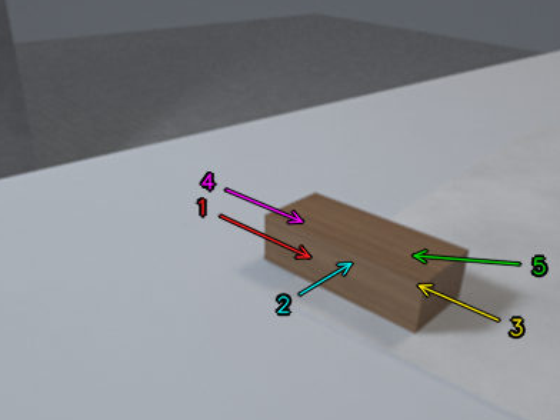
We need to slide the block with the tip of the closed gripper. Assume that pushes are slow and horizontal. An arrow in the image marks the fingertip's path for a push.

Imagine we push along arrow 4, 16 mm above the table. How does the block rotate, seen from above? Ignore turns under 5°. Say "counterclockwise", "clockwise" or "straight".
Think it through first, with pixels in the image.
The push goes from (226, 189) to (301, 221).
In the image, it goes mostly right.
The center of mass is at (359, 255). Projected to the push's height, it's at (360, 246).
The push's line passes through the center of mass.
Pushing right, through the center of mass, slides it with almost no turn.
Answer: straight
